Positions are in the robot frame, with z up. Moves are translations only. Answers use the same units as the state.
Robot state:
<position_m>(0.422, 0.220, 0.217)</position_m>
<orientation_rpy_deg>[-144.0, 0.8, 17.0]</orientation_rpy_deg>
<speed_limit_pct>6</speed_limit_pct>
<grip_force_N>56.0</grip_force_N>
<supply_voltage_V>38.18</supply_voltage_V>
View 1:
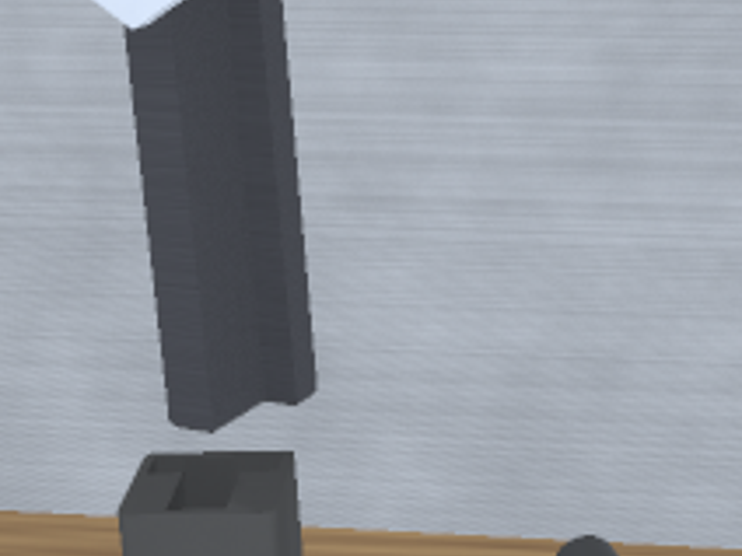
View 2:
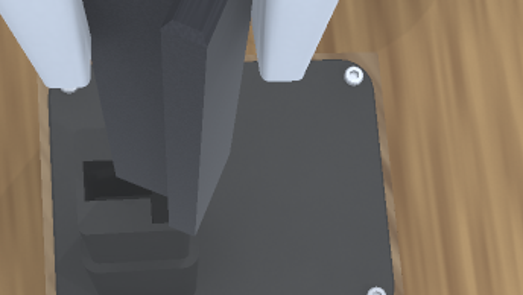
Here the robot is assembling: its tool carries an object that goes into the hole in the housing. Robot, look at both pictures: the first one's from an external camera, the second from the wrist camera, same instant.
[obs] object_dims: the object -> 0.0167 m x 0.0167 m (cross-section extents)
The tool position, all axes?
(0.422, 0.220, 0.217)
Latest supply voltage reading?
38.18 V
